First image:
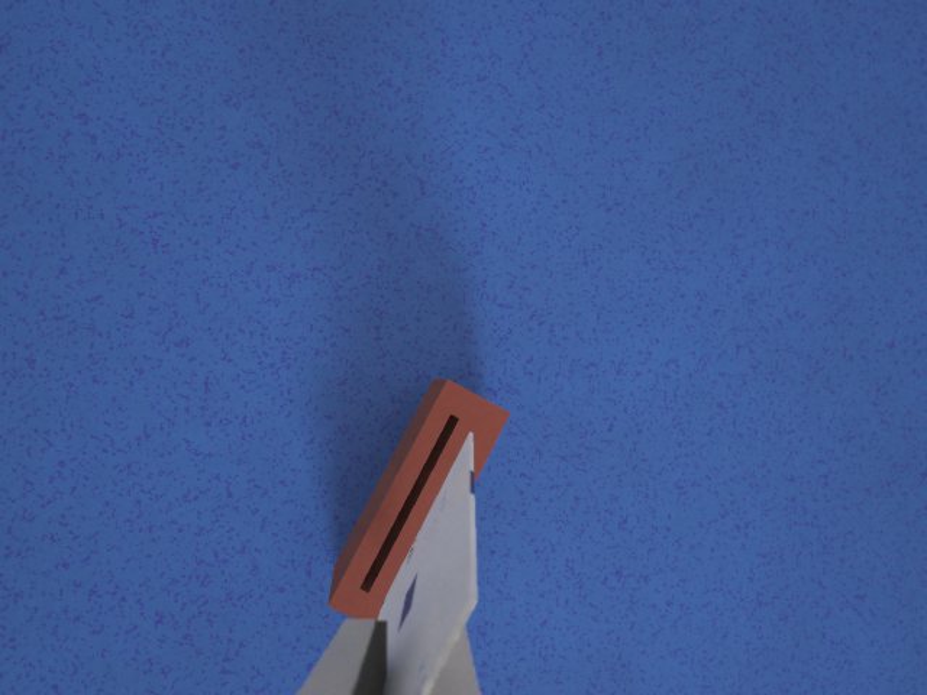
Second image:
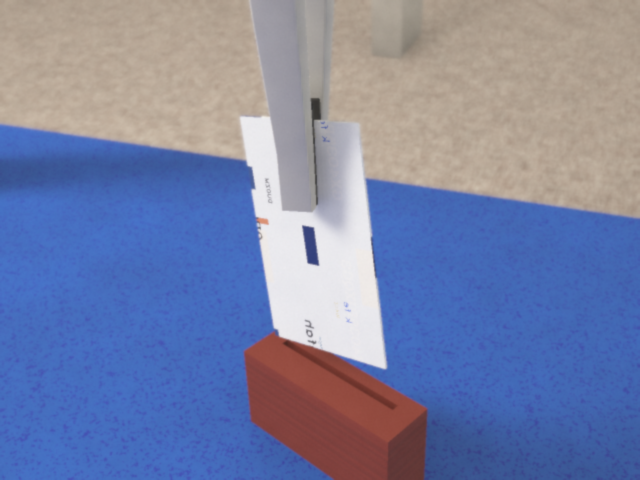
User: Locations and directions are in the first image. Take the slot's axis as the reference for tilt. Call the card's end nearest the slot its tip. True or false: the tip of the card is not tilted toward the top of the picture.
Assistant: False

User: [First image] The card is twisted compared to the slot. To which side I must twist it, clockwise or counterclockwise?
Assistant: Clockwise

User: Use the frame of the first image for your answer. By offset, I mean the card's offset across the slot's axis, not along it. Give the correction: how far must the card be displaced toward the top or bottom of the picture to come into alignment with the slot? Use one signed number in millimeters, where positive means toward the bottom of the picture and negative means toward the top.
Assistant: -2.3 mm

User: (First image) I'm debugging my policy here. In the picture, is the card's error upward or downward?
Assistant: Downward

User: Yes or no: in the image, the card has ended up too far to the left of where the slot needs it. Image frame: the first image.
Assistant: No

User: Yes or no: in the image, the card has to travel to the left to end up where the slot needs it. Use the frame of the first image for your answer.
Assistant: Yes

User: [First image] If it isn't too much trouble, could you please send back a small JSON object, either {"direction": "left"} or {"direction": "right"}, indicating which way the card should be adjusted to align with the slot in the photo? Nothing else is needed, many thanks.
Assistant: {"direction": "left"}

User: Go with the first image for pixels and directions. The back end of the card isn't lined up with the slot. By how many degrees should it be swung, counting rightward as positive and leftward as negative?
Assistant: +10.2°

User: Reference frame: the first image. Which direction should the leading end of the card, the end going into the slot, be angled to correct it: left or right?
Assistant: left

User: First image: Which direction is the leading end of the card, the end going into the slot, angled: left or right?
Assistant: right

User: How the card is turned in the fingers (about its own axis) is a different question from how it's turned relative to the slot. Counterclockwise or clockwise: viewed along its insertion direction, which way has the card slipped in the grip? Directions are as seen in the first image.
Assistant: It has slipped clockwise in the grip.

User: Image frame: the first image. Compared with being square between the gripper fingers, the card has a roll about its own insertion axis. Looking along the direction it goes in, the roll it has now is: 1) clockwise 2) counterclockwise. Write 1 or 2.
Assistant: 1

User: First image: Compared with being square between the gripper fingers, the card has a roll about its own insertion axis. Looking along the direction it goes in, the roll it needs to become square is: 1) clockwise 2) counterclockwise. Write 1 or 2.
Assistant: 2
